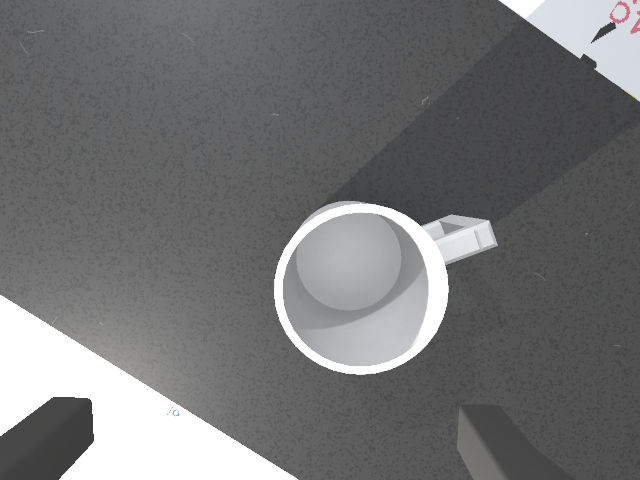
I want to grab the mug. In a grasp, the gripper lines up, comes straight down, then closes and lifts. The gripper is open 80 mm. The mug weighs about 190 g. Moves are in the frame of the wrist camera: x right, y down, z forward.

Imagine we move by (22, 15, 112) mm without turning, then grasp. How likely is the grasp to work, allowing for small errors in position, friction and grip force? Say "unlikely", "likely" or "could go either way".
unlikely
